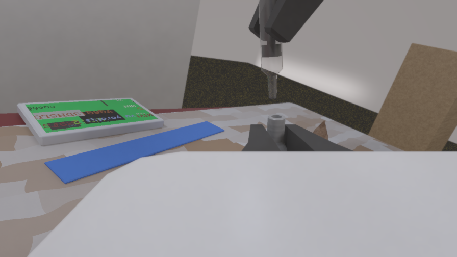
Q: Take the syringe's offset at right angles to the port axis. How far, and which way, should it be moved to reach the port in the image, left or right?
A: 3 mm right

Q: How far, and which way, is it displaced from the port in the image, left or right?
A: 3 mm left

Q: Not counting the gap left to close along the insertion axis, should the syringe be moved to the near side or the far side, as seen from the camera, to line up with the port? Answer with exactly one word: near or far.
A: near

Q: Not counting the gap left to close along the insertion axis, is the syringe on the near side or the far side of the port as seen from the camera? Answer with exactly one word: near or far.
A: far

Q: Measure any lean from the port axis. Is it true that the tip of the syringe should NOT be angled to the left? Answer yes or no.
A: no

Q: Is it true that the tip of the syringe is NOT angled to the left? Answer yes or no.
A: yes

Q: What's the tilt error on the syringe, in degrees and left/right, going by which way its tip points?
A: 5° right
